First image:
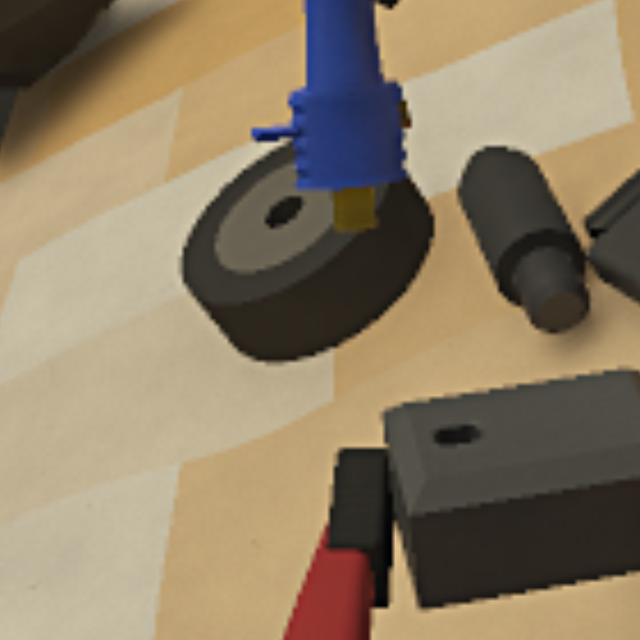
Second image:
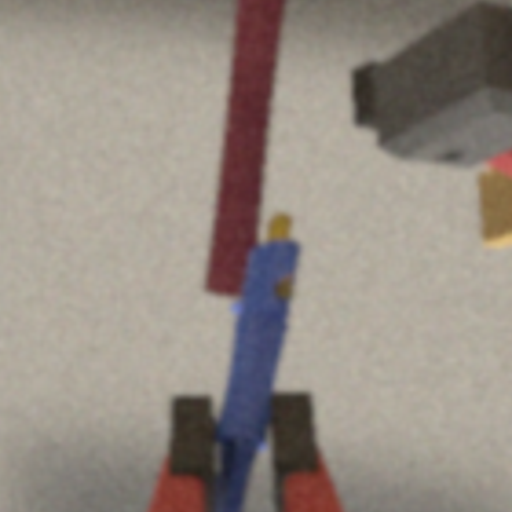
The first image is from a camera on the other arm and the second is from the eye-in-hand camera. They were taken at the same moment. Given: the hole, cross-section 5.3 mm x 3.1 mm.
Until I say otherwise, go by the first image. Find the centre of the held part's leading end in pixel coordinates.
(355,227)
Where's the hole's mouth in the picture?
(458,433)
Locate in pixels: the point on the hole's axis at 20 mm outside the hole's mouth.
(446,273)
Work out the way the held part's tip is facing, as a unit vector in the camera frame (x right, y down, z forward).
[0.04, 0.95, 0.30]
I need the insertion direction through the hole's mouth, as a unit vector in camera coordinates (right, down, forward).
[0.02, 0.85, 0.53]
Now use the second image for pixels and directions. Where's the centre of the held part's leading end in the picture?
(281,218)
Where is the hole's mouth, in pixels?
(452,156)
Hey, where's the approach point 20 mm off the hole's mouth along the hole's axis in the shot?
(460,281)
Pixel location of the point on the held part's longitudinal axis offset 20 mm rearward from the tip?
(257,344)
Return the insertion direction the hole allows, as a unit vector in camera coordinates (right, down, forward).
[-0.03, -0.97, 0.22]
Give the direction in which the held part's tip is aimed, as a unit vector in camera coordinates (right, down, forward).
[0.17, -0.92, 0.36]
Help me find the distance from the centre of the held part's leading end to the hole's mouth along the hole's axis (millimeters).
11
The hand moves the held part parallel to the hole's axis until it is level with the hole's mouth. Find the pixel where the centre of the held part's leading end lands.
(278,148)
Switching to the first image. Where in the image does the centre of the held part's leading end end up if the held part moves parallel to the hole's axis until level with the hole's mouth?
(363,306)
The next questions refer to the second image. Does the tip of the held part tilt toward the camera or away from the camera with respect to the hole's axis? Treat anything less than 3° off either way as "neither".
away
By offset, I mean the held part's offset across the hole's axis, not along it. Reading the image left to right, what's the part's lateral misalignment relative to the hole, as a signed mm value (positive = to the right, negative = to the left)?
-27 mm
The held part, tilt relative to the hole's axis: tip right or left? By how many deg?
11° right
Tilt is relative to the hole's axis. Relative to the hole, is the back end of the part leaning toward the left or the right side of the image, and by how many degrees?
Toward the left side, 11 degrees
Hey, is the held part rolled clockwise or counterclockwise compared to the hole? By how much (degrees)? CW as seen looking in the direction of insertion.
Hard to tell from this view: somewhere between 22° clockwise and 6° counterclockwise. A closer look or another angle would help.
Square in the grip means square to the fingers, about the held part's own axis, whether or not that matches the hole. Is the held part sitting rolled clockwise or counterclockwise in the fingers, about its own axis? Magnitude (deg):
Unclear from this view: somewhere between 37° clockwise and 9° clockwise. A closer look or another angle would help.
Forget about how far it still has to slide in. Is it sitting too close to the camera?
Yes
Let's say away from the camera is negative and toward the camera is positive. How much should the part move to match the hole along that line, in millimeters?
-9 mm
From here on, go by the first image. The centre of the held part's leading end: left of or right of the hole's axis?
left
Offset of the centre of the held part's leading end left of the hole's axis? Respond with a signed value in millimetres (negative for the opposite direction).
+9
